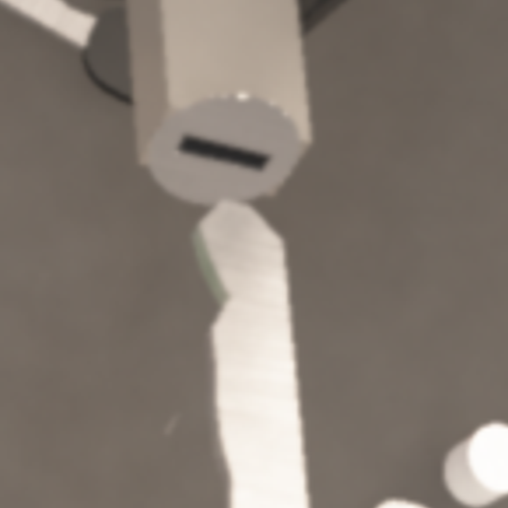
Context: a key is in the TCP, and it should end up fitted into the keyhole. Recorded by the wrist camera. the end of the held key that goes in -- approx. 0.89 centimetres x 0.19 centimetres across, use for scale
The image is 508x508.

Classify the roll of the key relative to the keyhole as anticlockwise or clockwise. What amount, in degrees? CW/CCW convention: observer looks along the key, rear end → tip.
0.0 degrees
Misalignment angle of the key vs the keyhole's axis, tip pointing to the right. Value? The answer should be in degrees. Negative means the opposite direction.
0.2
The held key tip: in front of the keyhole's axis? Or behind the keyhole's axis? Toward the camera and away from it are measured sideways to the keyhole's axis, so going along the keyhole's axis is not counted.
In front
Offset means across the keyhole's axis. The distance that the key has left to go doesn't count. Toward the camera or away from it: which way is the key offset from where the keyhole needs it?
Toward
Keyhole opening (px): (224, 153)
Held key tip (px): (232, 209)
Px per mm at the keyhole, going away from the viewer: 7.2
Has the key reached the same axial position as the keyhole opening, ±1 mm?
No
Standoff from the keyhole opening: 10.1 mm
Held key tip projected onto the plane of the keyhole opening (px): (223, 115)
